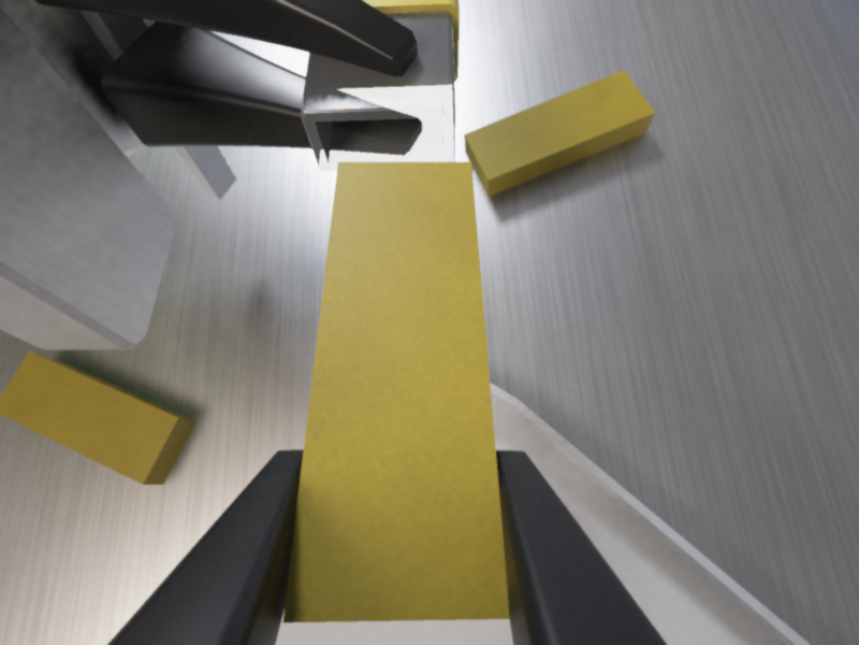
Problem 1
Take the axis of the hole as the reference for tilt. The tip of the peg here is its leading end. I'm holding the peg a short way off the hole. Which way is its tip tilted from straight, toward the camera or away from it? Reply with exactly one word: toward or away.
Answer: away
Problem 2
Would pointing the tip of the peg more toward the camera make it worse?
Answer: No
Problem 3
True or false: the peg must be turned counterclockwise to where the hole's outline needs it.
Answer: True
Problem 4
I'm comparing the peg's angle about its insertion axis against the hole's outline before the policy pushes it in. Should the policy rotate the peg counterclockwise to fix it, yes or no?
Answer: Yes.
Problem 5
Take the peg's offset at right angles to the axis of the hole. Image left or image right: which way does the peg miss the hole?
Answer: Image right
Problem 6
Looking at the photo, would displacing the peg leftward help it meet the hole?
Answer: Yes
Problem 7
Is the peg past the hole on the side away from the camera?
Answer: No
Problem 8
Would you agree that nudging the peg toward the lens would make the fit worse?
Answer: Yes
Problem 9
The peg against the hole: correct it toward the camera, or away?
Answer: away
